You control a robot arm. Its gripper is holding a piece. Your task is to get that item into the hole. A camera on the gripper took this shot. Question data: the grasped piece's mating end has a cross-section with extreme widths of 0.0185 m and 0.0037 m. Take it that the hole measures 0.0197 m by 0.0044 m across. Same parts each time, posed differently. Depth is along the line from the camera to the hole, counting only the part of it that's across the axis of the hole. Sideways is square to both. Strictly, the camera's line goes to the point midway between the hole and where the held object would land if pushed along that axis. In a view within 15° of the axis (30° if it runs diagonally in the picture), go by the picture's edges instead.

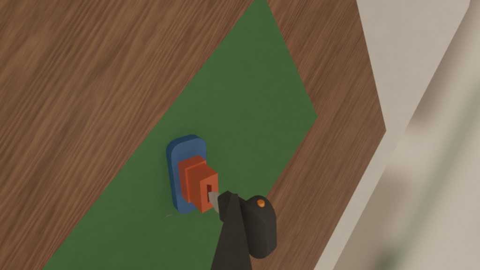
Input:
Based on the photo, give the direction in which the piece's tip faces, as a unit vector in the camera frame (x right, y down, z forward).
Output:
[-0.69, -0.18, 0.70]

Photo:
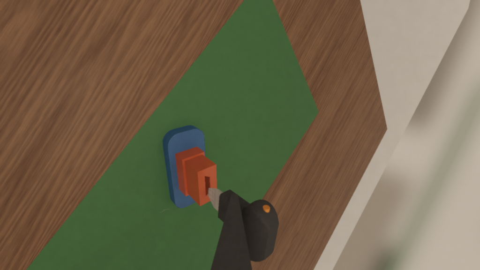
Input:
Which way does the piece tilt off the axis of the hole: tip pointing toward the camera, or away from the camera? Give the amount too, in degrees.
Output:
2° toward
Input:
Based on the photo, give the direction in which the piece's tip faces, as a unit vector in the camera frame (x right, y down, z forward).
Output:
[-0.69, -0.31, 0.65]

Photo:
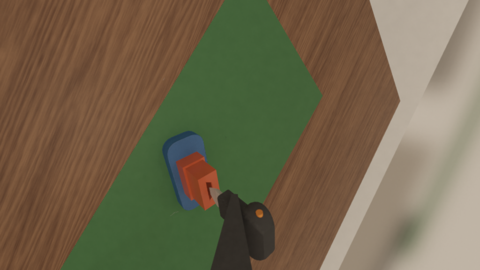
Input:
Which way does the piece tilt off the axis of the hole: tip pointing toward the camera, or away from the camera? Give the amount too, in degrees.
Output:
1° toward
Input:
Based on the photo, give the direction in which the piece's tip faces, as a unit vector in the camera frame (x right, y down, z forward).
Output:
[-0.65, -0.33, 0.68]

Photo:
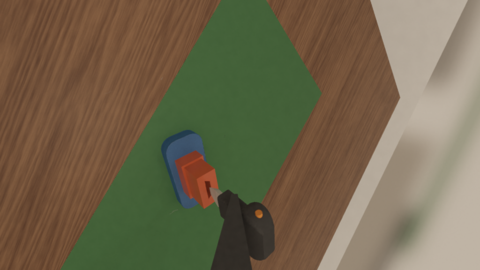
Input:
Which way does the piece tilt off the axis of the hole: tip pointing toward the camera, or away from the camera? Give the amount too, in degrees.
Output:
0°
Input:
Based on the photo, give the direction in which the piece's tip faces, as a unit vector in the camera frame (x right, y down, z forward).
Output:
[-0.65, -0.33, 0.68]

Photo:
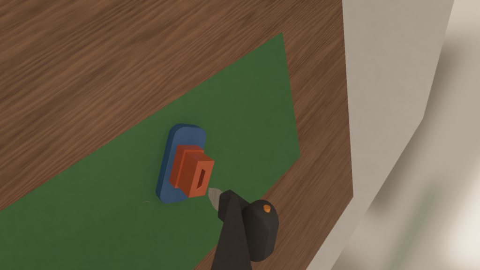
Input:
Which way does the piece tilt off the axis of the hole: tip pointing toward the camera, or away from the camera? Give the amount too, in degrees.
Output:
2° toward
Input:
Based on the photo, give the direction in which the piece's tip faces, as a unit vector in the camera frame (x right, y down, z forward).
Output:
[-0.70, -0.32, 0.65]

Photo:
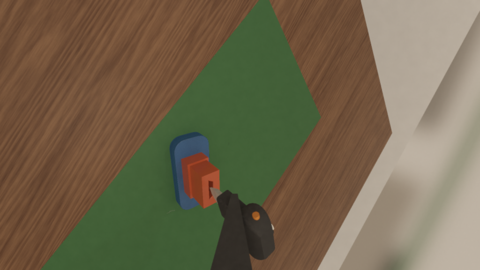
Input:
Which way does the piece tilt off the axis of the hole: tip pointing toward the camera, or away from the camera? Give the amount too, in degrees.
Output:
0°
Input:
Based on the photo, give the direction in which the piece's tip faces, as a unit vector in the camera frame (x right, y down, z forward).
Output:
[-0.63, -0.33, 0.70]

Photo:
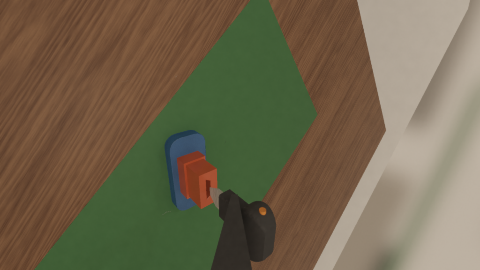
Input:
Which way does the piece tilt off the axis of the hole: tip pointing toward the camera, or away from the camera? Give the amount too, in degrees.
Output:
0°
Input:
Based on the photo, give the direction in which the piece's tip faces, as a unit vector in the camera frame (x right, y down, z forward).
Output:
[-0.65, -0.33, 0.68]
